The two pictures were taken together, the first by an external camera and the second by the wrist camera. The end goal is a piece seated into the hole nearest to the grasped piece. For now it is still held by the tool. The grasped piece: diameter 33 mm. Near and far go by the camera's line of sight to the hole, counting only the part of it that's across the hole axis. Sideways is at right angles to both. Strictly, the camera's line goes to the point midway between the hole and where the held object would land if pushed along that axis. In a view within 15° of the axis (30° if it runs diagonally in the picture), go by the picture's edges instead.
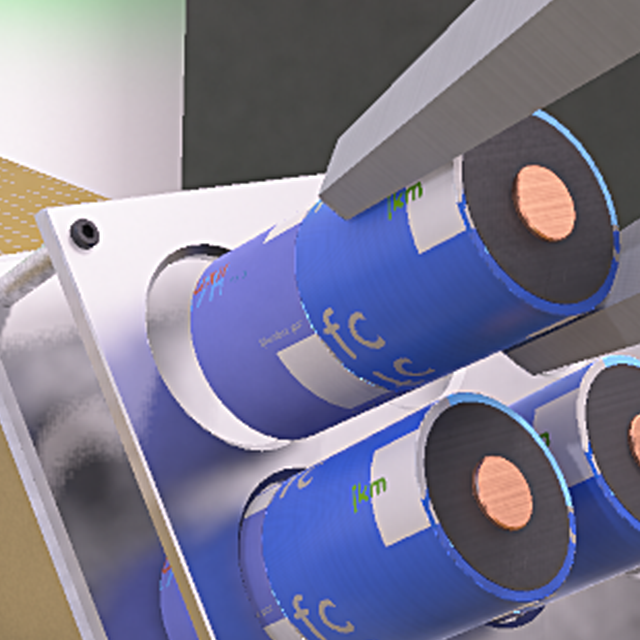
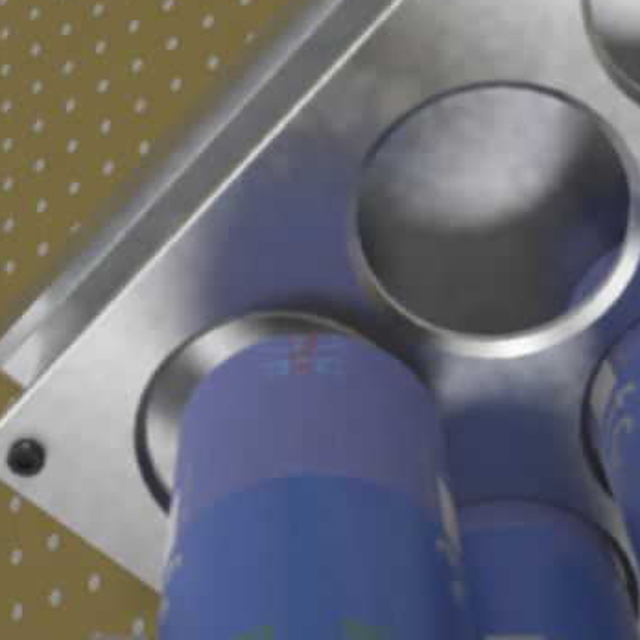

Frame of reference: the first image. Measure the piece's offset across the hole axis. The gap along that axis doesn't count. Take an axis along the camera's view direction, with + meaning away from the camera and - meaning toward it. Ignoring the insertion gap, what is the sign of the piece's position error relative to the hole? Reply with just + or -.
+

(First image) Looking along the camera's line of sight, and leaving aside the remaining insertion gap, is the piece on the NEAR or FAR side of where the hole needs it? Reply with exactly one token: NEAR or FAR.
FAR

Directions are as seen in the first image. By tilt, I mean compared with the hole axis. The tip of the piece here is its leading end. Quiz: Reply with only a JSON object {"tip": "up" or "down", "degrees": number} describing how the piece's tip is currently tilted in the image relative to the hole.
{"tip": "up", "degrees": 3}

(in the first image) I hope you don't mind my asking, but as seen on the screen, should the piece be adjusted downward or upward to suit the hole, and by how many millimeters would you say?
Upward, 2.8 mm

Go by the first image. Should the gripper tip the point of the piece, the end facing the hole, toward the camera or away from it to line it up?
Toward the camera

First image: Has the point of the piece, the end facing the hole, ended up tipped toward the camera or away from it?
Away from it

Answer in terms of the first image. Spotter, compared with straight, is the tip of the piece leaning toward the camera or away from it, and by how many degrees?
Away from the camera, 4°
